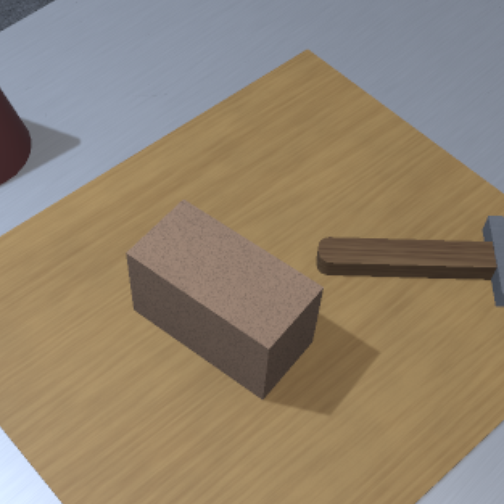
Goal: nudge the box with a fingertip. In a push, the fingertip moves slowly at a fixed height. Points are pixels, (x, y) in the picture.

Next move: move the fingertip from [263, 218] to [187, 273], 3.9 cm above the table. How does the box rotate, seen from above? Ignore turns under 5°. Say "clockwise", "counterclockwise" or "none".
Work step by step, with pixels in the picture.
In the picture, it goes mostly left.
The center of mass is at [223, 299]. Projected to the push's height, it's at [223, 284].
The push's line passes above the center of mass.
Pushing left, above the center of mass, turns it counterclockwise.
Answer: counterclockwise
